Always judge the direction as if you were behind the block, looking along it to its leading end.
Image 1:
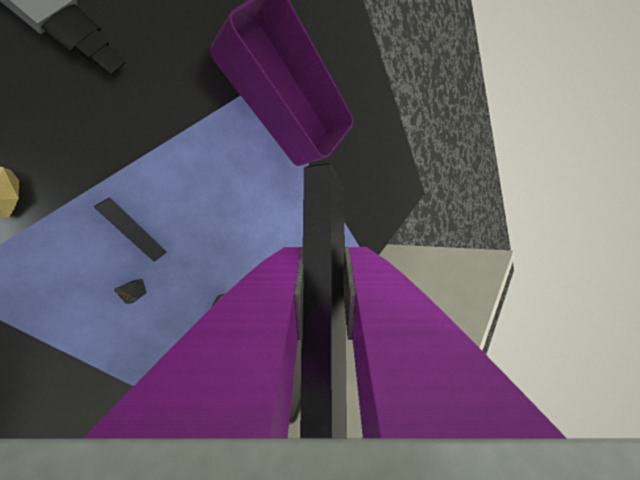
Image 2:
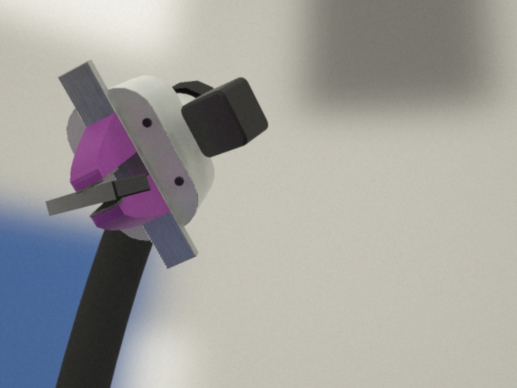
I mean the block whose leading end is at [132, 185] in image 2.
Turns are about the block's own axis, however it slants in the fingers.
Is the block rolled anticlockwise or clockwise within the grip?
Anticlockwise

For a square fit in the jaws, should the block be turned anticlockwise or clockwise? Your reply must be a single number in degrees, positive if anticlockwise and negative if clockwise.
-16
